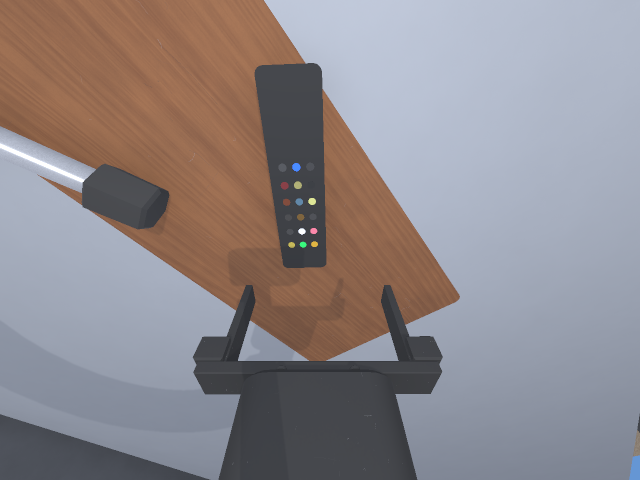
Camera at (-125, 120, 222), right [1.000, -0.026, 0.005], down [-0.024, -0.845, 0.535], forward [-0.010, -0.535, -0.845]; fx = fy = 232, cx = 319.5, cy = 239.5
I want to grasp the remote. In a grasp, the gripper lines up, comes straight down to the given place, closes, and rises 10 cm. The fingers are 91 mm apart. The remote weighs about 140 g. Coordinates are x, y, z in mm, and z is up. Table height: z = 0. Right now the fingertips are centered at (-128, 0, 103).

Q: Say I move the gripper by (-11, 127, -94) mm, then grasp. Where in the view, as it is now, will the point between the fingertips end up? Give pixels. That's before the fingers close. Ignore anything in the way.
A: (298, 83)

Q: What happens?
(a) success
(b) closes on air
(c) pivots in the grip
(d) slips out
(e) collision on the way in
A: a
